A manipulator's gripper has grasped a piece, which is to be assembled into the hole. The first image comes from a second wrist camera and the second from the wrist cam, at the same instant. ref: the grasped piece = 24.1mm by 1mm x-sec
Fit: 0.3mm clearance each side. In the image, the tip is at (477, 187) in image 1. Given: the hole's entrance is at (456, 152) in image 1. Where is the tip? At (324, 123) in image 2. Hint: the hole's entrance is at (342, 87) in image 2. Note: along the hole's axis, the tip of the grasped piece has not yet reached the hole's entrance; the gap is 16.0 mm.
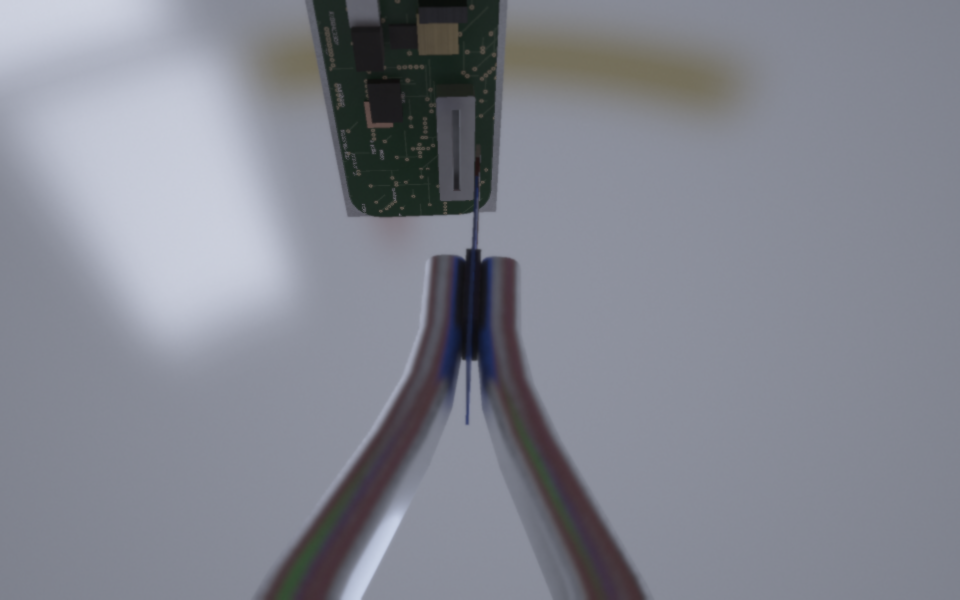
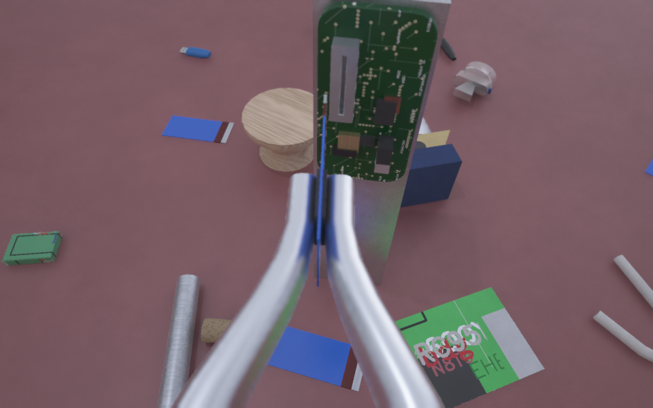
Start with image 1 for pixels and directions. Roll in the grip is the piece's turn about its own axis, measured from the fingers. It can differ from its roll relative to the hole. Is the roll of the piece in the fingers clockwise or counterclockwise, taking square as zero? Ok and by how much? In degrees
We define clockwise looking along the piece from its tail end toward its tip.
0°
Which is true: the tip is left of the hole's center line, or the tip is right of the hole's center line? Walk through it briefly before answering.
Tip at (477, 187), hole at (456, 152)
Gap along the axis ≈ 16.0 mm
Pushed straight in, it lands at (472, 142)
Its miss has a component of 17.3 px right
Scale that way ≈ 4.09 px/mm
Offset = 17.3 / 4.09 = 4.2 mm
So: Right
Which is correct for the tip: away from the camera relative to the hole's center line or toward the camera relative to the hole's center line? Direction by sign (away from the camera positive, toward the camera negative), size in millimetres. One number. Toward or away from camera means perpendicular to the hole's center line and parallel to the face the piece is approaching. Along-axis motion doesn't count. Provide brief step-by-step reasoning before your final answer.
Image 1: tip at (477, 187), hole at (456, 152)
Image 2: tip at (324, 123), hole at (342, 87)
Let g be the gap along the axis, d the offset away from image 1's camera, and s the offset to the right in image 1
s ≈ 4.2 mm
In image 1 it looks 7.9 mm out along the axis: 0.64 g + 0.77 d - 0.02 s = 7.9
In image 2 it looks 12.5 mm out along the axis: 0.61 g - 0.78 d + 0.13 s = 12.5
Solving: g = 15.9 mm, d = -2.9 mm
So: -2.9
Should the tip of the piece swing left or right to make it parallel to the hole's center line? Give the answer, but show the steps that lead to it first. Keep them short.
Tip at (477, 187)
50 mm back along its center line: (468, 376)
If it were straight, that would be at (497, 376)
The difference has a component of 28.6 px left
At about 5.56 px/mm, that's 28.6 / 5.56 = 5.1 mm
Its tail end leans asin(5.1 / 50) = 6° that way, so its tip points right
So: Left
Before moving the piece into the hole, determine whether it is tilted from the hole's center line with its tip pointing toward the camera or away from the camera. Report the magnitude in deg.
0°
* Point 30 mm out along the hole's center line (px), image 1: (463, 242)
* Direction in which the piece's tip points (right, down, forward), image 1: [0.03, -0.79, 0.62]
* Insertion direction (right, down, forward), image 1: [-0.08, -0.78, 0.62]
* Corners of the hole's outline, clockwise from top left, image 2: (342, 56), (346, 56), (343, 114), (338, 114)
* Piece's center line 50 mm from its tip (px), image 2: (318, 253)
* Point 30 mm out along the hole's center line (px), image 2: (331, 148)
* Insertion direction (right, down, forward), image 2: [0.13, -0.78, 0.61]
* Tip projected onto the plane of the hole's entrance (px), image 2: (330, 93)
